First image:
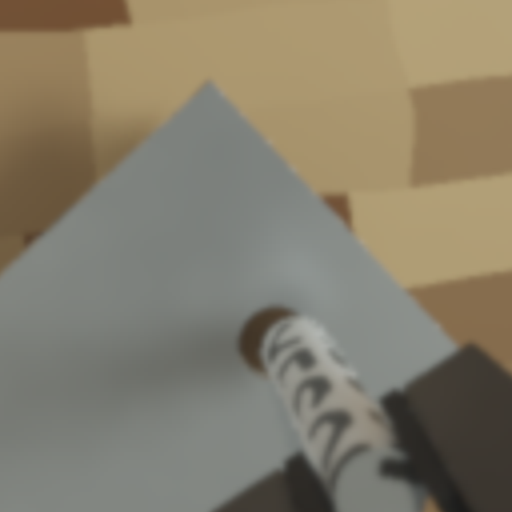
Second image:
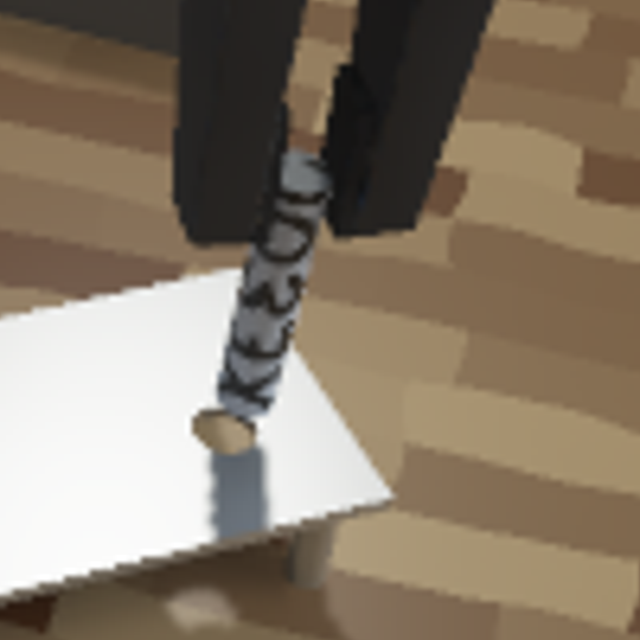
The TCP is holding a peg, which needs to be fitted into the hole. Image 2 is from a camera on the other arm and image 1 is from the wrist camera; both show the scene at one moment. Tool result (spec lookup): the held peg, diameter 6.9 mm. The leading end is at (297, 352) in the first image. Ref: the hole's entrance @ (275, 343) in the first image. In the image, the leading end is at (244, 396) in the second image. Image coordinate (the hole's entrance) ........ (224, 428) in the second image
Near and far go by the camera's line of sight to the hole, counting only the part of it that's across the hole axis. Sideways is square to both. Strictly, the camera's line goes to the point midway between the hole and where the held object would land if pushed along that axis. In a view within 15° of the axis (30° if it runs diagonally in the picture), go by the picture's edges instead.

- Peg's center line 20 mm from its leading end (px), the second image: (277, 265)
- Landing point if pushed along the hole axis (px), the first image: (290, 335)
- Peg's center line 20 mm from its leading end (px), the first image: (341, 427)
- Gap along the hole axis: 5 mm
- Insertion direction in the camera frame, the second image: [-0.02, 0.79, 0.61]
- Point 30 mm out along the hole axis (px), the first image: (320, 463)

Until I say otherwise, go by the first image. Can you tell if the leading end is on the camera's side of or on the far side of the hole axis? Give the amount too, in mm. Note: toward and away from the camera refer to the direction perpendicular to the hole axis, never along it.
0 mm

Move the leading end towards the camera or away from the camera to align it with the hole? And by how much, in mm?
0 mm

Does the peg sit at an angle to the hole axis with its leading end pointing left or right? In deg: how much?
3° left

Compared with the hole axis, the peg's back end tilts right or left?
Right
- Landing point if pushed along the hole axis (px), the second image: (239, 428)
